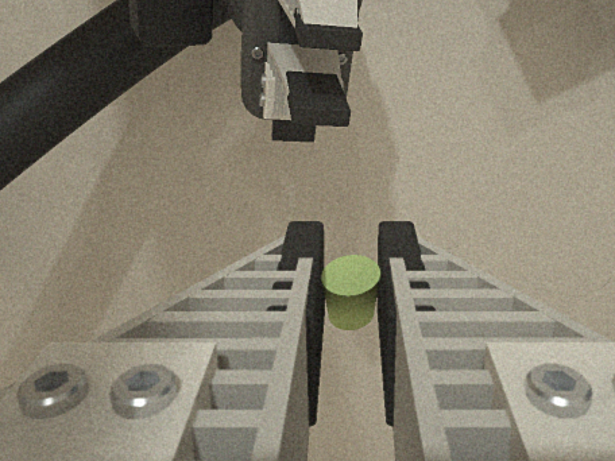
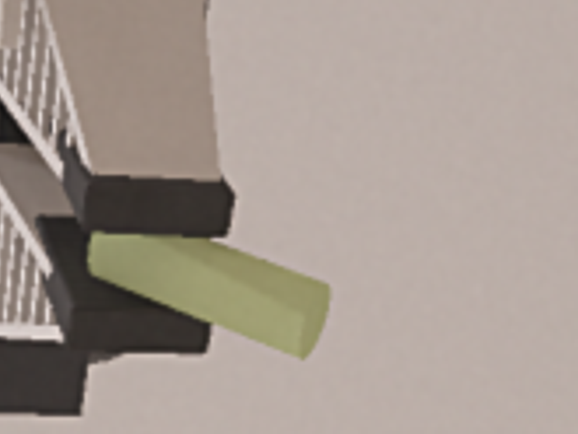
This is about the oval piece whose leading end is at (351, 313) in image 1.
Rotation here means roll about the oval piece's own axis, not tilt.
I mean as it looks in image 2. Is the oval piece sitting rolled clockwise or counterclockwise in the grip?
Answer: Clockwise
